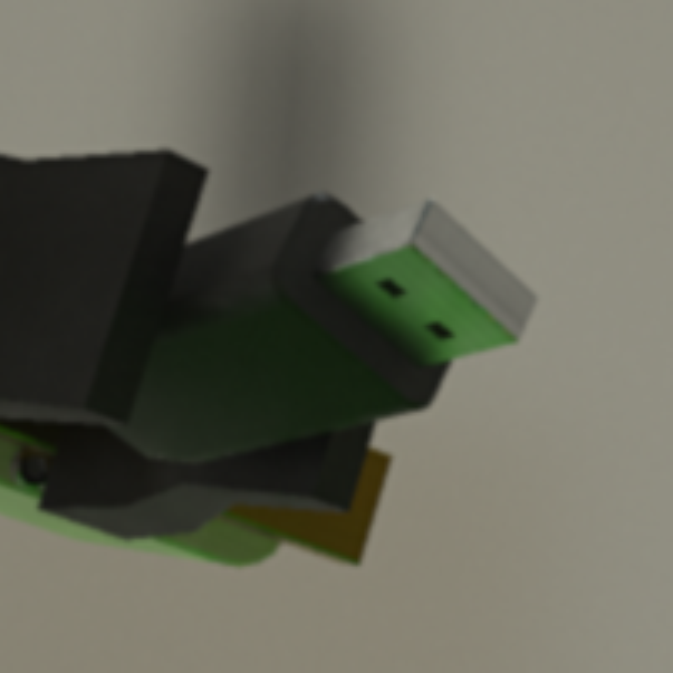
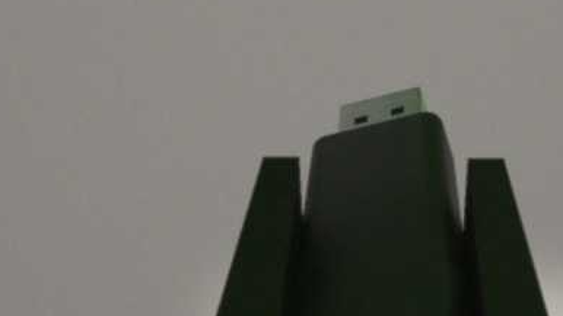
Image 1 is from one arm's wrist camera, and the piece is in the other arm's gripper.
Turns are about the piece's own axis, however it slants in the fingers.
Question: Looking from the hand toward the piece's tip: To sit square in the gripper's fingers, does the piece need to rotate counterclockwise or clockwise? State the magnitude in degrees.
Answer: Clockwise, 16.2°
